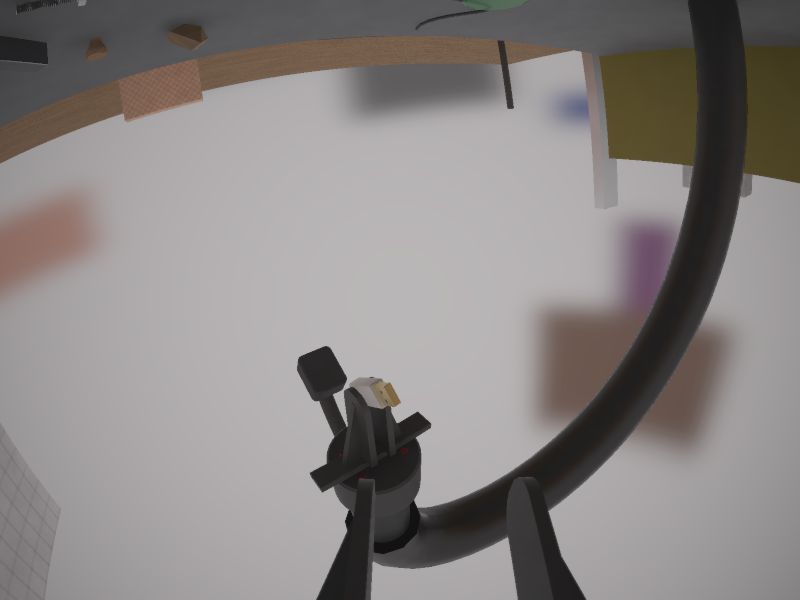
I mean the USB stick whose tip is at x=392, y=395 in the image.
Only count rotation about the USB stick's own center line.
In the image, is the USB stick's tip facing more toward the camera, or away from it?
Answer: toward
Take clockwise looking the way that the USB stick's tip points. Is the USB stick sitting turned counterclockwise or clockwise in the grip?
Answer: clockwise
